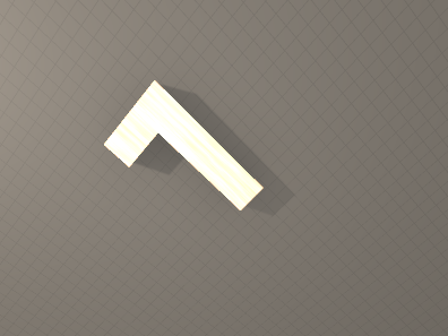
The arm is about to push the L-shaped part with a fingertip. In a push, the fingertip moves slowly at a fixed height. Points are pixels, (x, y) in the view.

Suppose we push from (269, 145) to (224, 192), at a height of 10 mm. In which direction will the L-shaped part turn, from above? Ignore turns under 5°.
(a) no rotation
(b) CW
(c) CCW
b
